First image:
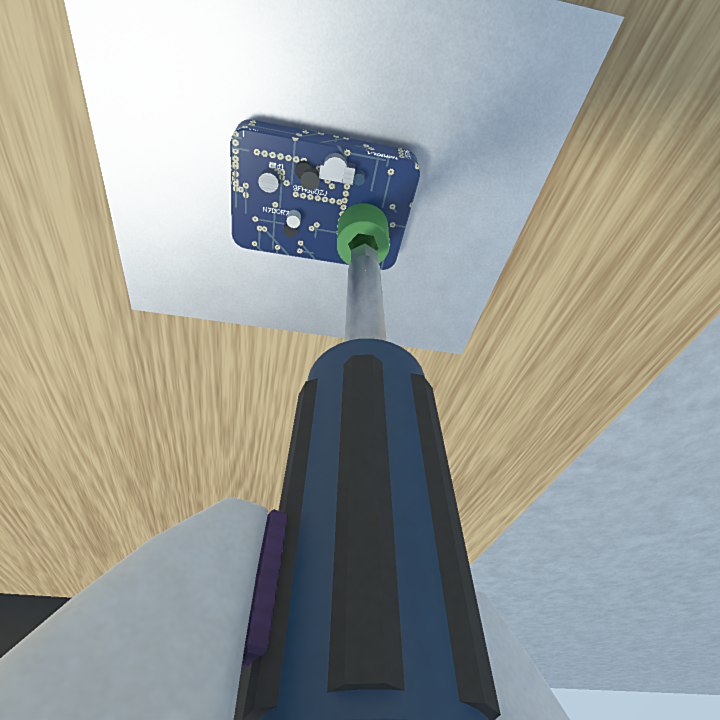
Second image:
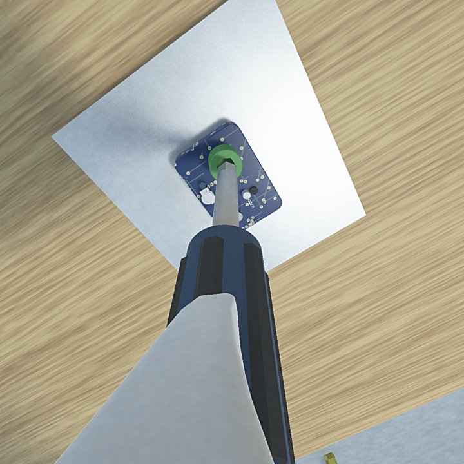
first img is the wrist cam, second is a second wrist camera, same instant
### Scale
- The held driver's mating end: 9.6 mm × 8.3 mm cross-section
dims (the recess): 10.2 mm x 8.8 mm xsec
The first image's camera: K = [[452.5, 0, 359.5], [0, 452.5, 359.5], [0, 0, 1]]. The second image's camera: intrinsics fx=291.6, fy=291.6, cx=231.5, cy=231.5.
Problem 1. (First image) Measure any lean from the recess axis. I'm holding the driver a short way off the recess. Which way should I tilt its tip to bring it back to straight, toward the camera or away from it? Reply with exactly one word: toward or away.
toward
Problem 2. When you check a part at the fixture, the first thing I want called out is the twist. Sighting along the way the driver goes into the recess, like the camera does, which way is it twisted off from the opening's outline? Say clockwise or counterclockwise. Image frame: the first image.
clockwise
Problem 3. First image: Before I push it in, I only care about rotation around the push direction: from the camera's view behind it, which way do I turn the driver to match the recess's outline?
Counterclockwise
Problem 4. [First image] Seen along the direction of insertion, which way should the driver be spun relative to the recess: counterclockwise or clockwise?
It should be spun counterclockwise.
